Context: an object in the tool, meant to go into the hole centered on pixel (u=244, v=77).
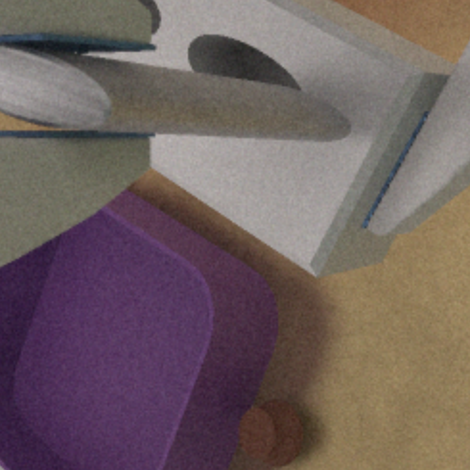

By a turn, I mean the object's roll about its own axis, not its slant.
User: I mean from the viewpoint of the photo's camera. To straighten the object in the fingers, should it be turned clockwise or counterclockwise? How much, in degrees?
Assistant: Counterclockwise, 16°
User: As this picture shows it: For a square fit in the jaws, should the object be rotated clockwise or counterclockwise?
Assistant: Counterclockwise
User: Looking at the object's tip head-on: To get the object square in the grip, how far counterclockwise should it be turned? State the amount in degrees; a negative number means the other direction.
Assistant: -16
